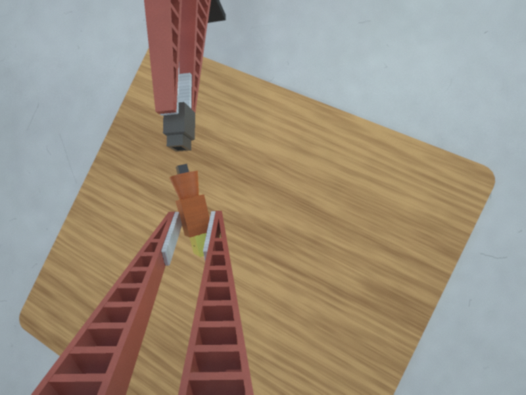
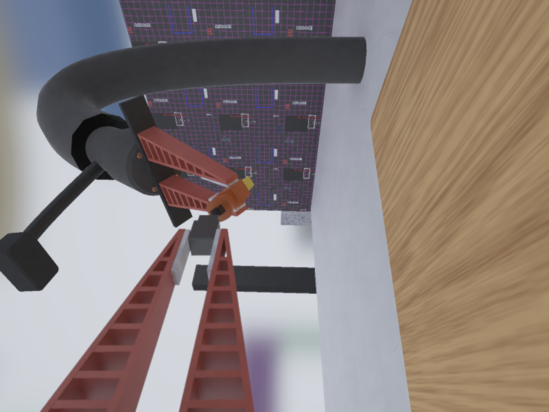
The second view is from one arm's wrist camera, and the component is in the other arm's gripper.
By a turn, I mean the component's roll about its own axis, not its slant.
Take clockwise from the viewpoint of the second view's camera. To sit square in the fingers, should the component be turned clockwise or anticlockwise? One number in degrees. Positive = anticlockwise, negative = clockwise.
-25
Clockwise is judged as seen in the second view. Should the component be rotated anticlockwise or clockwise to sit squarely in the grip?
clockwise
